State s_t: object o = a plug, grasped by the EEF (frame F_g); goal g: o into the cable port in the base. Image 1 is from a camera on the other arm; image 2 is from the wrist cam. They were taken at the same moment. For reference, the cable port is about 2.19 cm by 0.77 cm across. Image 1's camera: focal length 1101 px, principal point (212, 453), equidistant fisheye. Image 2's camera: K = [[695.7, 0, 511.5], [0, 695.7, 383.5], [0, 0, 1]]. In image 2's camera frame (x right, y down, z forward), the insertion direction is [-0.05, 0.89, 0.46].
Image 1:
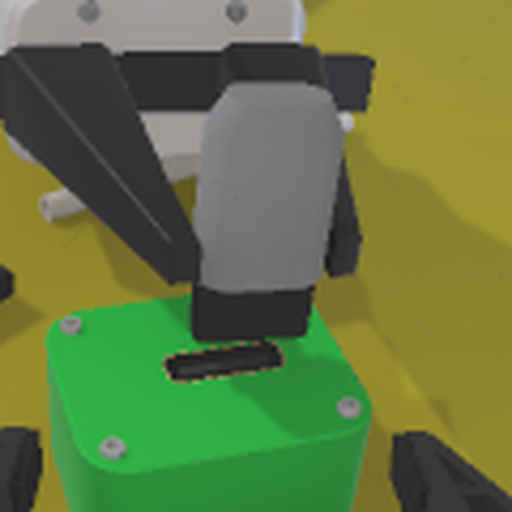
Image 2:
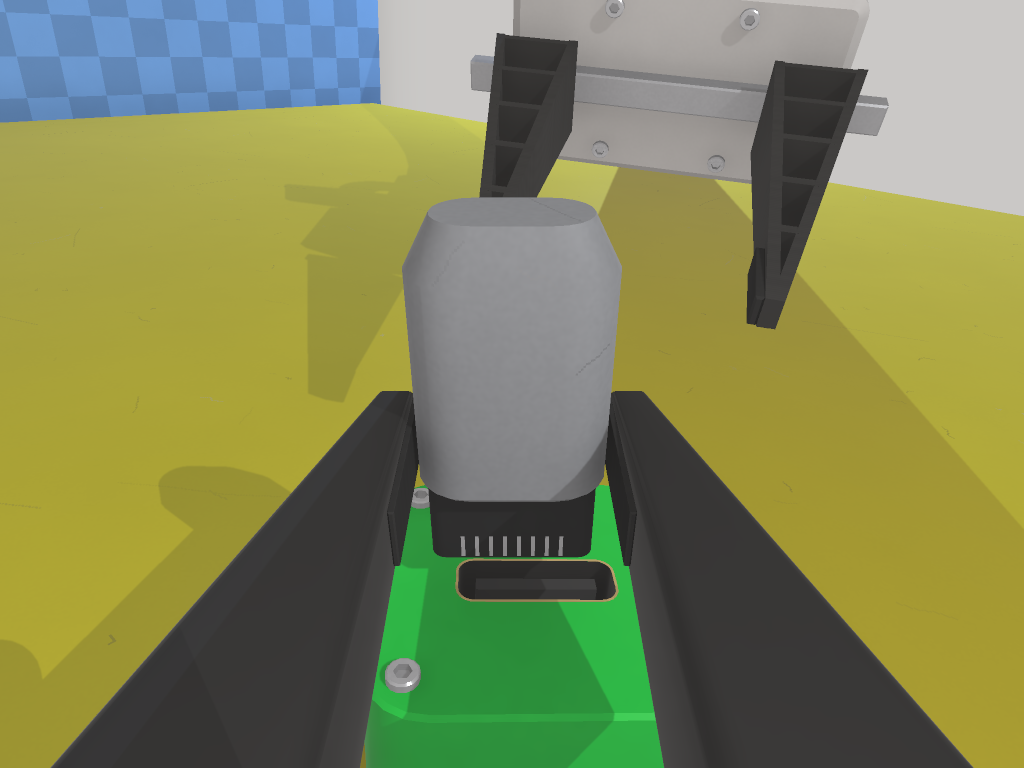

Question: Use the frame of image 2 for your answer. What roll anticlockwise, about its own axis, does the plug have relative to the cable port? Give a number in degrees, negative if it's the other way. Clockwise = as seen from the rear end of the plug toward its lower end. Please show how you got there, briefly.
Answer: Across its lower end, its midline runs from (434, 539) to (589, 539)
Matched to the cable port, that would run from (433, 542) to (589, 537)
So it's rolled about 3° clockwise
Final answer: -3
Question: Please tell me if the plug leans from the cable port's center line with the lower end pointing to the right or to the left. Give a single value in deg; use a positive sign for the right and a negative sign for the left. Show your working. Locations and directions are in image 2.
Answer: Lower end at (511, 539)
30 mm back along its center line: (511, 345)
If it were straight, that would be at (526, 338)
The difference has a component of 13.0 px to the left
At about 8.7 px/mm, that's 13.0 / 8.7 = 1.5 mm
Its rear end leans asin(1.5 / 30) = 3° that way, so its lower end points to the right
Final answer: +3
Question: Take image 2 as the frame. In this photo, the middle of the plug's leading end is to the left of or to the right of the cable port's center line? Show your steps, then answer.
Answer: Lower end at (511, 539), cable port at (536, 579)
Gap along the axis ≈ 6.7 mm
Pushed straight in, it lands at (509, 577)
Its miss has a component of 27.3 px to the left
Scale that way ≈ 7.12 px/mm
Offset = 27.3 / 7.12 = 3.8 mm
Final answer: Left
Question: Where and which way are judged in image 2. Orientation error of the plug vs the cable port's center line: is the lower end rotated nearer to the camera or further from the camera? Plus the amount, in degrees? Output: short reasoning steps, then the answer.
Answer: If it were straight, the plug would be seen about 50° from end-on
It's seen about 46° from end-on
Its rear end leans 50 - 46 = 4° nearer to the camera, so its lower end points further from the camera
Final answer: 4° further
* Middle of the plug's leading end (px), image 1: (248, 331)
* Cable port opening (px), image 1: (225, 361)
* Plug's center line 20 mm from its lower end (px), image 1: (261, 233)
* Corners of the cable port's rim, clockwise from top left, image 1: (161, 357), (274, 340), (288, 365), (172, 384)
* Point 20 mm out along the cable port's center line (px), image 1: (232, 271)
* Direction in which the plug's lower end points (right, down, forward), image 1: [-0.09, 0.77, 0.64]
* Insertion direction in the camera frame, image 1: [-0.06, 0.71, 0.70]
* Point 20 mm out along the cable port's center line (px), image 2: (547, 460)
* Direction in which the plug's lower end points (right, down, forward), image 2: [0.00, 0.85, 0.52]
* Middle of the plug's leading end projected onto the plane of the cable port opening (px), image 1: (245, 359)
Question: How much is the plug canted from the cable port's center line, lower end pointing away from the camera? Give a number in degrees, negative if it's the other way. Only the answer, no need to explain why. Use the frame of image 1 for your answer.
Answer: -5
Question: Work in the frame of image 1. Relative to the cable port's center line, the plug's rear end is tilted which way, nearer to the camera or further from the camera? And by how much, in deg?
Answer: 5° further
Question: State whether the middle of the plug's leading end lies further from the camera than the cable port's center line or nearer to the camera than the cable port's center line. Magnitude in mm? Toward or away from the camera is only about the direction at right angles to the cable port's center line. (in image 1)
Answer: 1.0 mm further
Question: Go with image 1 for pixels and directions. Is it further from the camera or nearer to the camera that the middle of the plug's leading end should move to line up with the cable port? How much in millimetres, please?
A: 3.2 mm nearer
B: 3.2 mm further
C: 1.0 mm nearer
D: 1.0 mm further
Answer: C
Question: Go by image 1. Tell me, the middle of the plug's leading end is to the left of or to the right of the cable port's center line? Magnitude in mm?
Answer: 3.7 mm right
